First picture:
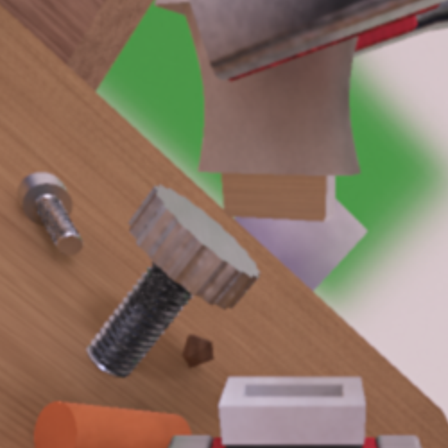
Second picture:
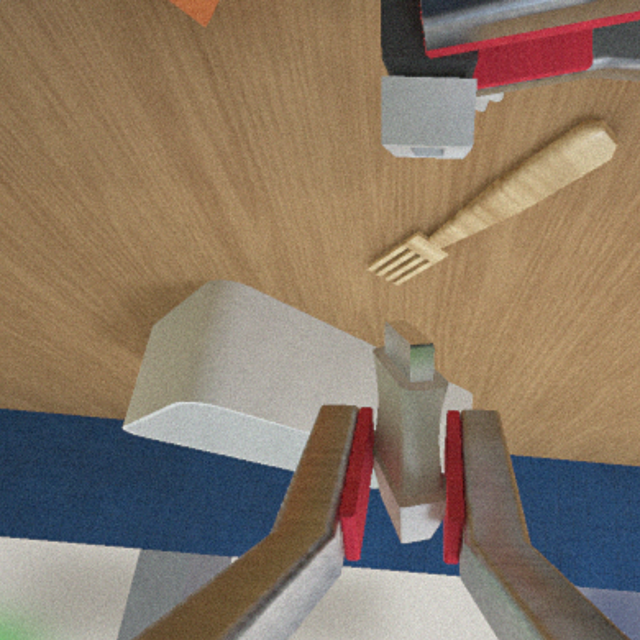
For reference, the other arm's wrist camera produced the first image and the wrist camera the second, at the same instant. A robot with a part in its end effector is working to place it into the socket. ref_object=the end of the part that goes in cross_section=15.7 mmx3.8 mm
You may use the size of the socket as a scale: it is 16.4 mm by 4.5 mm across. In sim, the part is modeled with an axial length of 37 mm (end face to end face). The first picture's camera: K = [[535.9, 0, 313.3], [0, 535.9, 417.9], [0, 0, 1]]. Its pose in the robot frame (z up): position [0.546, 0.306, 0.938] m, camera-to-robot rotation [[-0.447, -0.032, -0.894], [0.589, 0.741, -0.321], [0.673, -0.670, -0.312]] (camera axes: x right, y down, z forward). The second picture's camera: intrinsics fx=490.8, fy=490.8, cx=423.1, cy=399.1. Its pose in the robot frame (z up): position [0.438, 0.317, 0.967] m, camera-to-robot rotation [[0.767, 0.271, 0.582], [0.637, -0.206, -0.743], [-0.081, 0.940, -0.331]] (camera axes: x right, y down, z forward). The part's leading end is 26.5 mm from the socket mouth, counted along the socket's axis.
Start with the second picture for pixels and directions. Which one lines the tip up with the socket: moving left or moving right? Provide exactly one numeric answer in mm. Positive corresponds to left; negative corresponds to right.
-2.5
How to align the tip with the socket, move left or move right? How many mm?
right, 2.5 mm
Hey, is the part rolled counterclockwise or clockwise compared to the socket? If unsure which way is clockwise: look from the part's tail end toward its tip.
clockwise
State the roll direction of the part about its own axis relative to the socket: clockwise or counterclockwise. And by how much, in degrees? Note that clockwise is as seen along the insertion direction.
clockwise, 19.6 degrees
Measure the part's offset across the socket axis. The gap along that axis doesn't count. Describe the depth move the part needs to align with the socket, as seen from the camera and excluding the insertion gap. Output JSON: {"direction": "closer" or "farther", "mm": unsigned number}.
{"direction": "closer", "mm": 1.8}
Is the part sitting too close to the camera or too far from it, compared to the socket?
Too far
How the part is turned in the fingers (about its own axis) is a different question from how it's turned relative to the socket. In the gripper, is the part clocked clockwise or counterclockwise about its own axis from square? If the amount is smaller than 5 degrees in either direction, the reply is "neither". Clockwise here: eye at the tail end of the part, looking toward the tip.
clockwise
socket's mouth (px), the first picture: [293, 390]
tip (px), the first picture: [279, 217]
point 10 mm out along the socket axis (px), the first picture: [292, 332]
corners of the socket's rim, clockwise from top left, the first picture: [245, 384], [342, 384], [344, 396], [242, 396]
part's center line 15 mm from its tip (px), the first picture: [275, 96]
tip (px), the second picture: [408, 331]
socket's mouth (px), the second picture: [428, 152]
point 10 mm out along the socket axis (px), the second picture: [426, 227]
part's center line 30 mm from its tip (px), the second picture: [405, 485]
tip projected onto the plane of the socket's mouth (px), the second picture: [411, 152]
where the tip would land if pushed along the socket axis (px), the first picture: [283, 384]
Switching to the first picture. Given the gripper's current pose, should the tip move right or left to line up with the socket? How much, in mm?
right, 1.6 mm
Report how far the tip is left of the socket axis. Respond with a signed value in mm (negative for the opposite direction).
1.6
